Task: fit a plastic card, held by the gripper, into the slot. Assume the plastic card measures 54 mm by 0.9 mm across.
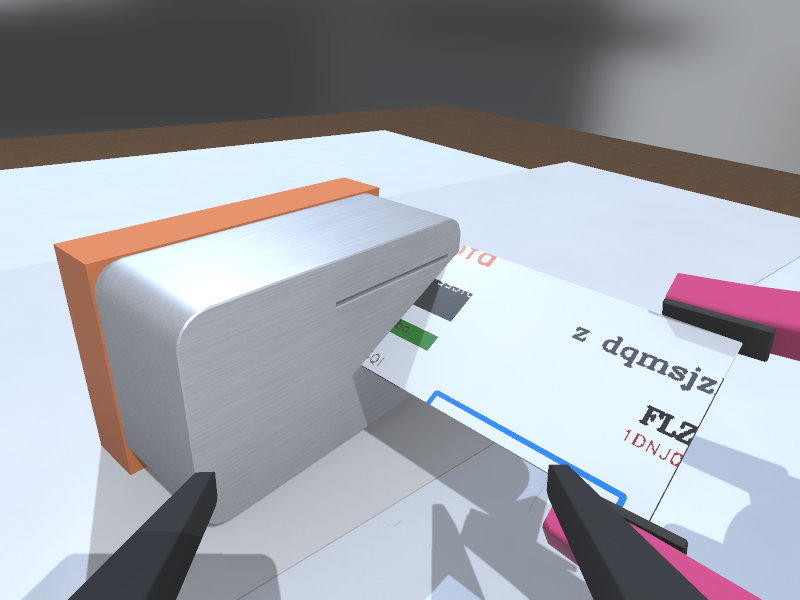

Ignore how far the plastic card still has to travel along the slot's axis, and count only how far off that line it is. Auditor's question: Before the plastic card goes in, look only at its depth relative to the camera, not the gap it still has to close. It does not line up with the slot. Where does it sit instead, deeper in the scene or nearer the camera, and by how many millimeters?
Deeper in the scene, 3.0 mm
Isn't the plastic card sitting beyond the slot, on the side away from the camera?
Yes
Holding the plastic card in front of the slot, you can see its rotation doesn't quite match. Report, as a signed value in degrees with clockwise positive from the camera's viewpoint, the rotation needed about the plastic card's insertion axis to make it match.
+29 degrees
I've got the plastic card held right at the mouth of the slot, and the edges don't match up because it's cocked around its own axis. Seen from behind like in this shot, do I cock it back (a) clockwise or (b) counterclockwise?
a
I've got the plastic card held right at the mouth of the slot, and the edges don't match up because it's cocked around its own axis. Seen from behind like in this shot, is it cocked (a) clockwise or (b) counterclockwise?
b
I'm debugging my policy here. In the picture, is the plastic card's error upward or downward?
Downward
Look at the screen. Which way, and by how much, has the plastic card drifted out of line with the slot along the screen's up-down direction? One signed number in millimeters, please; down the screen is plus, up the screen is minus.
+5.1 mm
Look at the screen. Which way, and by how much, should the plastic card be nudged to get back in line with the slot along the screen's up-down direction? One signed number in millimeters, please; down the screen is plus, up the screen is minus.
-5.1 mm
